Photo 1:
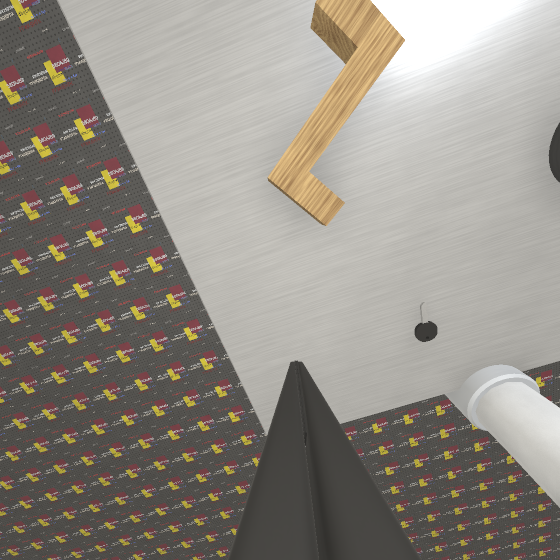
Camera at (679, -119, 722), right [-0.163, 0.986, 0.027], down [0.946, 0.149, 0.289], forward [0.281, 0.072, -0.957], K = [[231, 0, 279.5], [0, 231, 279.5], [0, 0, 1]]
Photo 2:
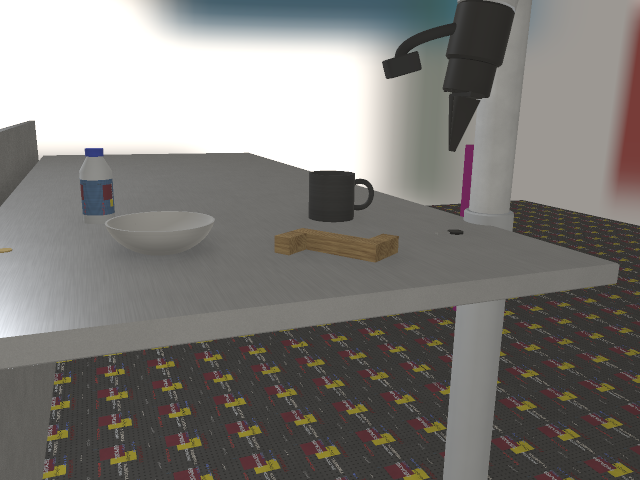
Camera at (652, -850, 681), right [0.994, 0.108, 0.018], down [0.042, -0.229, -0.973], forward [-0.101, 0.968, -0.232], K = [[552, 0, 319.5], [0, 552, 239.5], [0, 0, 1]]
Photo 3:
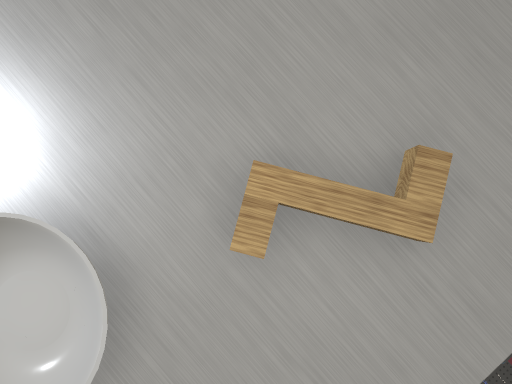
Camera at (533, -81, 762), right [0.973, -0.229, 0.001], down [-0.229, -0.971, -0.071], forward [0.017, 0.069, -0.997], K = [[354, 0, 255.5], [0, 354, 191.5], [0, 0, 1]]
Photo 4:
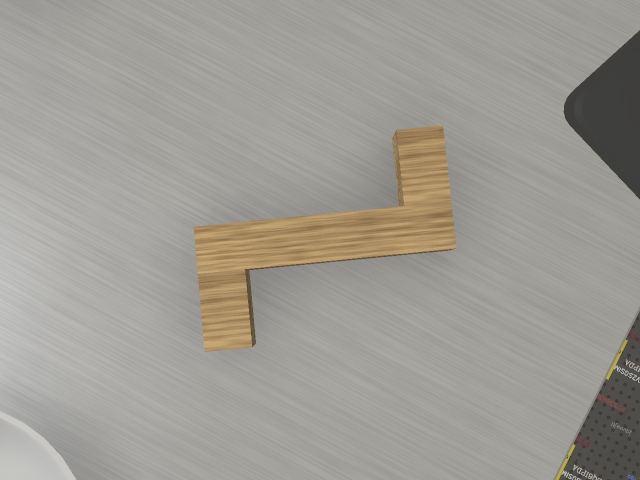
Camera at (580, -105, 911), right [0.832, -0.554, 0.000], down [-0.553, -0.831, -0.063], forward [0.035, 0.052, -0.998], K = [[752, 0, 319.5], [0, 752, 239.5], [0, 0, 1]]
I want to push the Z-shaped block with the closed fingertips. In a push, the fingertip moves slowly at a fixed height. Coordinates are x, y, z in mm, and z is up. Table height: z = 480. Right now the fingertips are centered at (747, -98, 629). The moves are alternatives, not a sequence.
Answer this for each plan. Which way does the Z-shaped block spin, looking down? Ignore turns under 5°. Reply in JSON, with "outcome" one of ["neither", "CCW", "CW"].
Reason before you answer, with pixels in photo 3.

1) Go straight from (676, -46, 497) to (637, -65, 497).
Center of mass: (338, 201)
Path: (428, 129) to (385, 165)
Looking along the push, its line passes 1 mm left of the center of mass.
That leaves almost no lever to turn it.
Answer: {"outcome": "neither"}

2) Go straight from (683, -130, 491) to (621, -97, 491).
Center of mass: (338, 201)
Path: (462, 234) to (372, 211)
The line of the push goes through the center of mass.
That leaves almost no lever to turn it.
Answer: {"outcome": "neither"}

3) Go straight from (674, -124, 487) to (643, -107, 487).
Center of mass: (338, 201)
Path: (446, 229) to (401, 217)
Looking along the push, its line passes 1 mm right of the center of mass.
That leaves almost no lever to turn it.
Answer: {"outcome": "neither"}

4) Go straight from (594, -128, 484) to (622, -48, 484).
Center of mass: (338, 201)
Path: (346, 258) to (355, 150)
Looking along the push, its line passes 12 mm right of the center of mass.
Pushing on the right turns it counterclockwise.
Answer: {"outcome": "CCW"}

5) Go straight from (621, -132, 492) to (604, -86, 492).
Center of mass: (338, 201)
Path: (384, 256) to (347, 202)
Looking along the push, its line passes 6 mm right of the center of mass.
Pushing on the right turns it counterclockwise.
Answer: {"outcome": "CCW"}

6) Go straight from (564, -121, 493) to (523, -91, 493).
Center of mass: (338, 201)
Path: (307, 259) to (245, 233)
Looking along the push, its line passes 49 mm left of the center of mass.
Pushing on the left turns it clockwise.
Answer: {"outcome": "CW"}
